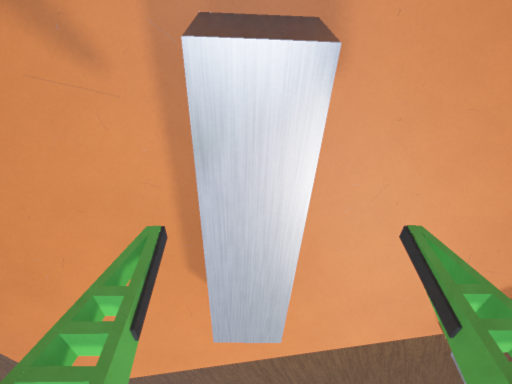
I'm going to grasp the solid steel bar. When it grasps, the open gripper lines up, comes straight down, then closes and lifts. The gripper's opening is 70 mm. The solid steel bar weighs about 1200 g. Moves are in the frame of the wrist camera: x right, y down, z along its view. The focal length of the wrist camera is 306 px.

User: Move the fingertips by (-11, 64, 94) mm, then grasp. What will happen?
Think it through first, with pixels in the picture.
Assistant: Open fingertips: (194, 317) and (310, 316)
Their height above the table: 10 mm
Way in: clear.
Between the pads: nothing. They close 8 mm to the side of it.
Answer: The fingers miss it, and close on air.

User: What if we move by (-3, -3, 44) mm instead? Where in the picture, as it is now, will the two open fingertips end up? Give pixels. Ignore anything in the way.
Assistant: (188, 212) and (346, 212)

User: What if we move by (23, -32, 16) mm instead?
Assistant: (245, 135) and (444, 135)
